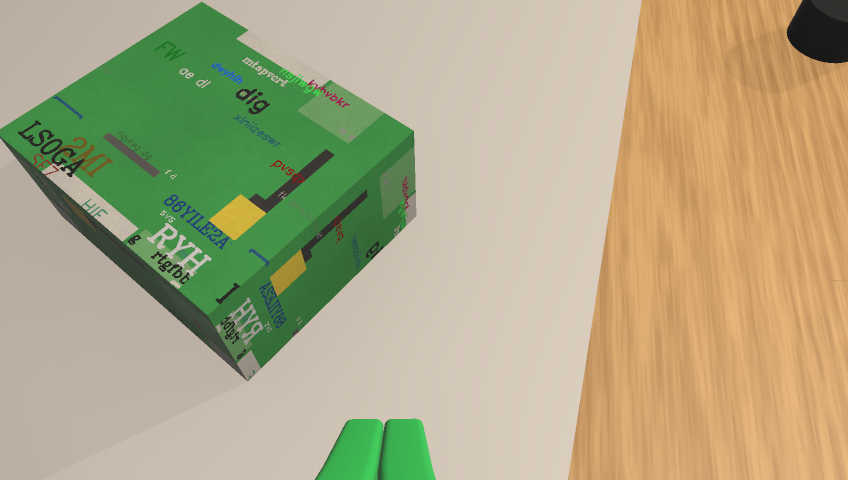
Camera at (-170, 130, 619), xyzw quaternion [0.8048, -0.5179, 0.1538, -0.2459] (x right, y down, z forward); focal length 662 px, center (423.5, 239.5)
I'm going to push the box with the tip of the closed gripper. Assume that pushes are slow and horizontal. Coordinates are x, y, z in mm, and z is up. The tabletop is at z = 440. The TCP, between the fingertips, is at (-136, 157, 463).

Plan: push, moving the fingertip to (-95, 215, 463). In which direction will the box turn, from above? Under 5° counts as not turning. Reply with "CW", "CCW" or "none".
none

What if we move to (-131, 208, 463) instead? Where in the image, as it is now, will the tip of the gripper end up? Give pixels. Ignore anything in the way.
(213, 362)

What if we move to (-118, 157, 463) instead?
(417, 395)

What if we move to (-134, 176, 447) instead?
(328, 445)
